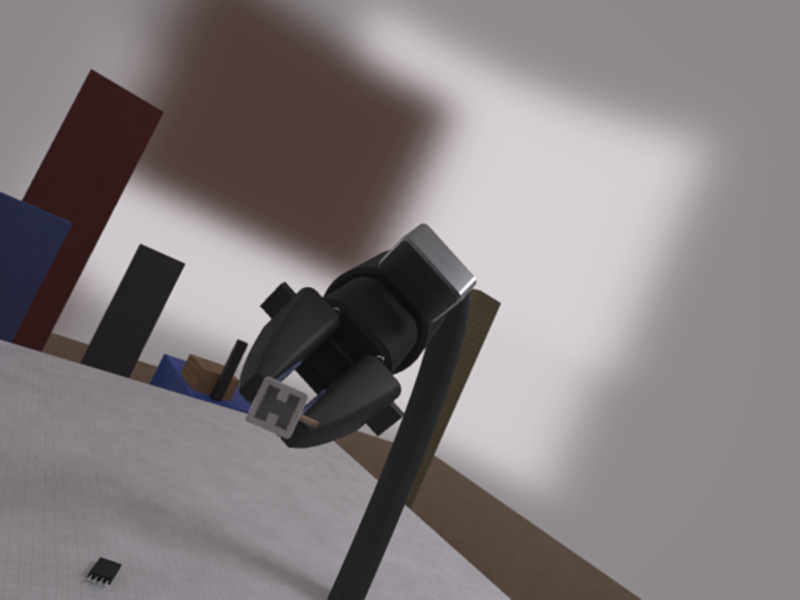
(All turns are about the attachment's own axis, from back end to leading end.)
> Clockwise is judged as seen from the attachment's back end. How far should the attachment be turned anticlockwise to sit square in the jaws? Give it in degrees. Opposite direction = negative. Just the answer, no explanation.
24

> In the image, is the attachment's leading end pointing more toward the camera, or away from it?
Toward

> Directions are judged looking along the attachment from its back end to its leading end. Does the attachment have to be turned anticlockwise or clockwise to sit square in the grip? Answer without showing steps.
Anticlockwise

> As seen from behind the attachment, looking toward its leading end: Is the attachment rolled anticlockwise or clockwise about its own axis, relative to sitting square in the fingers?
Clockwise

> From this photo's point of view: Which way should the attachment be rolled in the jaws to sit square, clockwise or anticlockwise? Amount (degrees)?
24 degrees clockwise
